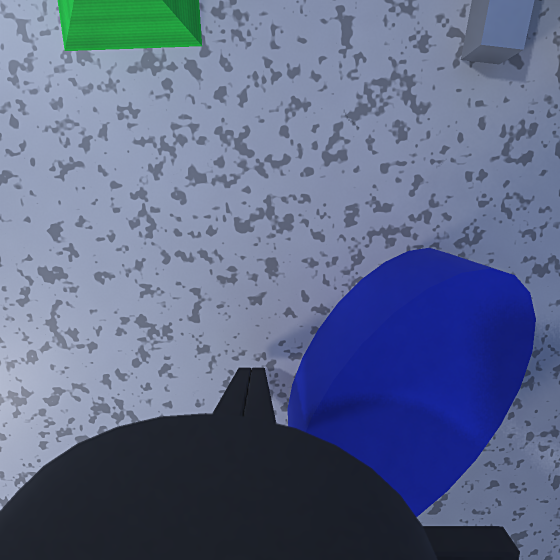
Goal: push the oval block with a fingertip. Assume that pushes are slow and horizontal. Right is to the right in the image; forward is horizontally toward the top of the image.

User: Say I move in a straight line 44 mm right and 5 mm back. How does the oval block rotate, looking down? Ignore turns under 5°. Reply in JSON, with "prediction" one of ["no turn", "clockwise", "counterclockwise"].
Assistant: {"prediction": "counterclockwise"}

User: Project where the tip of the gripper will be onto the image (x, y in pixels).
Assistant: [363, 384]

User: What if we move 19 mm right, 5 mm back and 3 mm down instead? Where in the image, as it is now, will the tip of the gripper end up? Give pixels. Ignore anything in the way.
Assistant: [300, 380]
